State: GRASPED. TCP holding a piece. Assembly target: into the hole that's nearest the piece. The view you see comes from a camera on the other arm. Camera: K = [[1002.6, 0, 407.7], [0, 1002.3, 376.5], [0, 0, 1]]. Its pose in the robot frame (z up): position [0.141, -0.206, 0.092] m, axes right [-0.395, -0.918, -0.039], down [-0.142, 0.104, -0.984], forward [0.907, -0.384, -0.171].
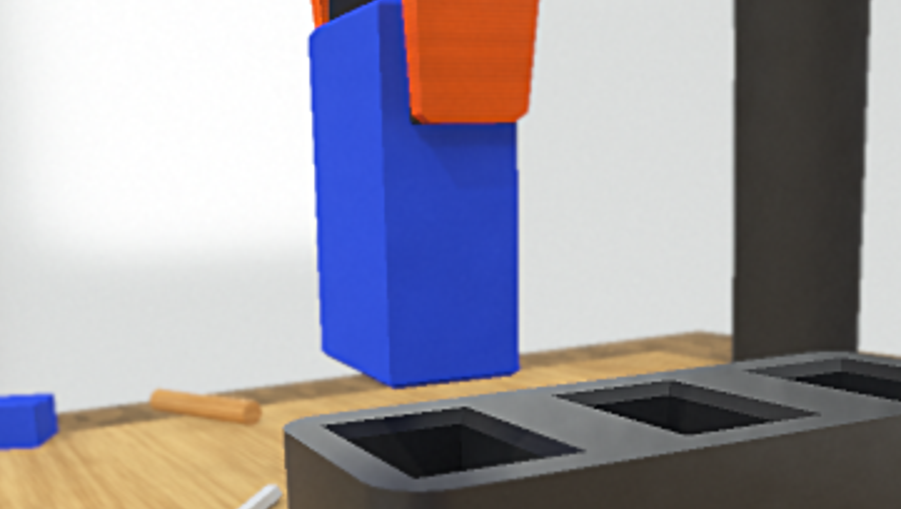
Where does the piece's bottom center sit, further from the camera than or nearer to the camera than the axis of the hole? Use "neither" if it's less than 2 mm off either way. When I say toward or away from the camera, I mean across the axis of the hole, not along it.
further
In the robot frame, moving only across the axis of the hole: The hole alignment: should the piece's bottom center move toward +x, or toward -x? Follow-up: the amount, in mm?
7.1 mm -x
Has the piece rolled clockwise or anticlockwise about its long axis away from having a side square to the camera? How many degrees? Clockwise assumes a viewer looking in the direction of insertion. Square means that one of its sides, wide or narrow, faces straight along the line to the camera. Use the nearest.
23° anticlockwise
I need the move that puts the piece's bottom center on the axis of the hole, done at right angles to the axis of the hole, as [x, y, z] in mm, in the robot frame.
[-7.1, -0.8, 0.0]
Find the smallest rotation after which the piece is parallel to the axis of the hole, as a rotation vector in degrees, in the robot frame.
[0, 2, 0]
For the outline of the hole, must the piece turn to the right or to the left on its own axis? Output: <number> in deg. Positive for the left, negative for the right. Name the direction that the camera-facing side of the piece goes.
-1
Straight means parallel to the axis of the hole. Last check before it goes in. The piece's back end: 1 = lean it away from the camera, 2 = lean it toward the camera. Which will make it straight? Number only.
1
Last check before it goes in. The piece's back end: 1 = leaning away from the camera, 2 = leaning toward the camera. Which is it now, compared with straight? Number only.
2
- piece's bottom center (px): [414, 366]
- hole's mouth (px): [443, 437]
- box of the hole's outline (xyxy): [338, 410, 565, 472]
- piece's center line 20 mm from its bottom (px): [410, 217]
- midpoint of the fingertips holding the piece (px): [418, 129]
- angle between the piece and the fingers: 0°
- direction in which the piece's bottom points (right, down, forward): [0.03, 0.98, 0.20]
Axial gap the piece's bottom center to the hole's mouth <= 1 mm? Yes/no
no
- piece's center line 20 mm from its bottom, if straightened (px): [408, 217]
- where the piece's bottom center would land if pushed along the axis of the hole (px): [416, 428]
